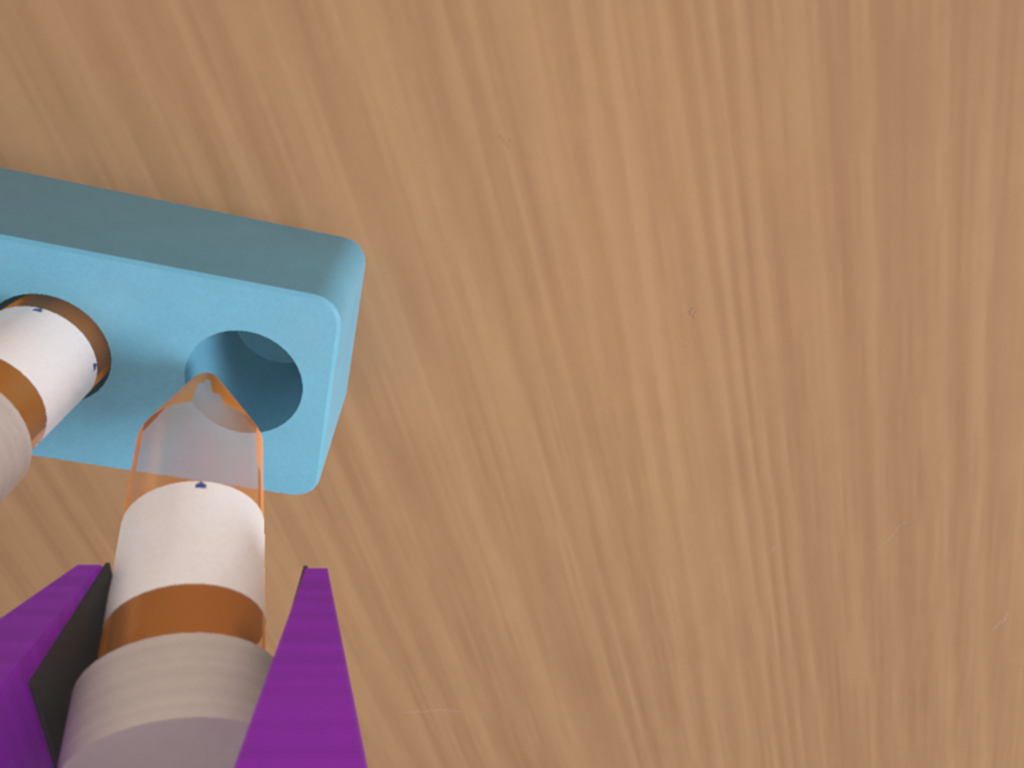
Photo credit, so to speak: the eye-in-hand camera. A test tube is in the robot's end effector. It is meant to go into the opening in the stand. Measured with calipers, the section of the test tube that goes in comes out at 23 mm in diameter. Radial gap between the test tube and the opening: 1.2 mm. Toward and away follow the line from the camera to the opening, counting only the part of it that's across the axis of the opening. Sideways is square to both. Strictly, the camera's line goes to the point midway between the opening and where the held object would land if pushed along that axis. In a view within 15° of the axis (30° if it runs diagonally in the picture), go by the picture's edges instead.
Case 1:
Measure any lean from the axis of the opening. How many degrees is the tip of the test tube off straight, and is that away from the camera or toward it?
2°, toward the camera
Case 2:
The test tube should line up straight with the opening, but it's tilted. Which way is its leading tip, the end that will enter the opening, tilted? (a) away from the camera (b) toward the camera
b
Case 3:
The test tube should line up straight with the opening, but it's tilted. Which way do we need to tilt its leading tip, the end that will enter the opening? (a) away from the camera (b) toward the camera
a
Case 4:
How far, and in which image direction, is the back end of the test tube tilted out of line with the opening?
17° to the right
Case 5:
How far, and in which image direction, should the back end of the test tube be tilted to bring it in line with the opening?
17° to the left
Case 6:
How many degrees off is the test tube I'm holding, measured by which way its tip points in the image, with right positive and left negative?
-17°
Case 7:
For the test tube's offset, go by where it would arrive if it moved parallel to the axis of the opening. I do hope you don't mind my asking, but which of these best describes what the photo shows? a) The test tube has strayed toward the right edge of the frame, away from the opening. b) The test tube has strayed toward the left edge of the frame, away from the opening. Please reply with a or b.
b
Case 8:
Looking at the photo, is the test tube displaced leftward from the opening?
Yes
